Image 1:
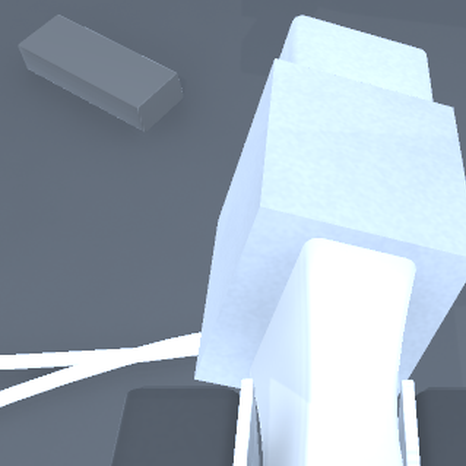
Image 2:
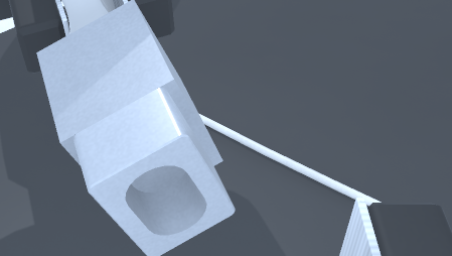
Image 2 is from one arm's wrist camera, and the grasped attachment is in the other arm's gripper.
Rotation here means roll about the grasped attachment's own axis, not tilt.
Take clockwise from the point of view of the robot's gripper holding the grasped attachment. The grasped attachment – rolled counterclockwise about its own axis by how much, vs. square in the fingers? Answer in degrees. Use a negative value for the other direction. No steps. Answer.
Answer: -18
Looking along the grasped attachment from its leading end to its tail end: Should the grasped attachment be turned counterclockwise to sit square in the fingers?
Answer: no
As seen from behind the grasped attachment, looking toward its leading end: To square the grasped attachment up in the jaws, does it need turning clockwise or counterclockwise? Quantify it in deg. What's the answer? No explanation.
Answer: counterclockwise, 18°
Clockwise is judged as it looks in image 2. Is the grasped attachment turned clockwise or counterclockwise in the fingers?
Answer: counterclockwise
